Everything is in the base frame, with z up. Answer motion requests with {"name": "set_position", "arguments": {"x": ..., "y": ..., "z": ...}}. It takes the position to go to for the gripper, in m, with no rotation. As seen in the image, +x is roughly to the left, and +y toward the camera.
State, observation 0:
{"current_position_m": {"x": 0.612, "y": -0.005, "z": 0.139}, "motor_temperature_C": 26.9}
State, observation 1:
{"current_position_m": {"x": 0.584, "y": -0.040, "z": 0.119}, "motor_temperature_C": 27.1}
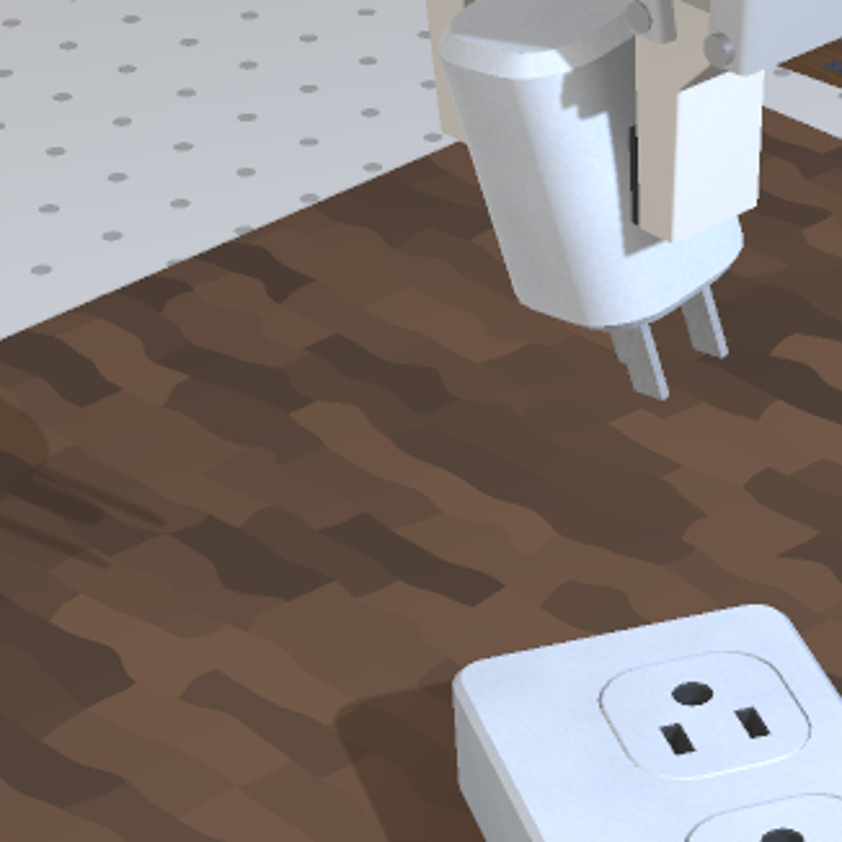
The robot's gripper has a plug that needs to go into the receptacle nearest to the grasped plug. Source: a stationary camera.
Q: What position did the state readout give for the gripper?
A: {"x": 0.584, "y": -0.040, "z": 0.119}

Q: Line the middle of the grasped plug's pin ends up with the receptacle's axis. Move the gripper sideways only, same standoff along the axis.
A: {"name": "set_position", "arguments": {"x": 0.578, "y": -0.039, "z": 0.119}}
